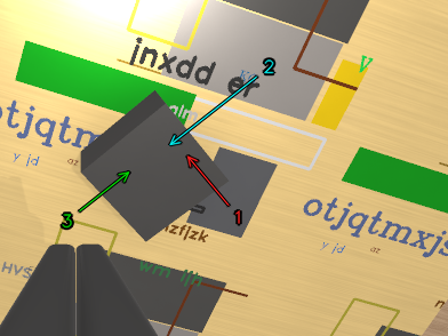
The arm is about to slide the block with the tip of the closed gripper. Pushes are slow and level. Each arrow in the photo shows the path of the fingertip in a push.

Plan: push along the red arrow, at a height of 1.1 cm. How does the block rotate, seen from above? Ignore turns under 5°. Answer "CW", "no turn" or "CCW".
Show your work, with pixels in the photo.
The push goes from [228, 205] to [188, 156].
In the photo, it goes mostly up.
The center of mass is at [150, 165]. Projected to the push's height, it's at [148, 161].
The push's line passes right of the center of mass.
Pushing up, right of the center of mass, turns it counterclockwise.
Answer: CCW
